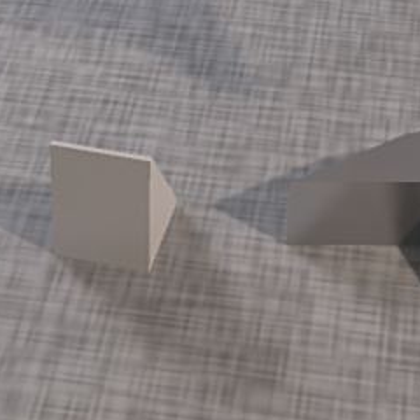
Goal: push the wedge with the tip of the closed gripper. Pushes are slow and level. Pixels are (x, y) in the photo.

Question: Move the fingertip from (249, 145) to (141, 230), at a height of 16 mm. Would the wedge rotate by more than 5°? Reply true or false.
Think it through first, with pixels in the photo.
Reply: In the photo, it goes mostly left.
The center of mass is at (111, 201).
The push's line passes below the center of mass.
Pushing left, below the center of mass, turns it clockwise.
Answer: true
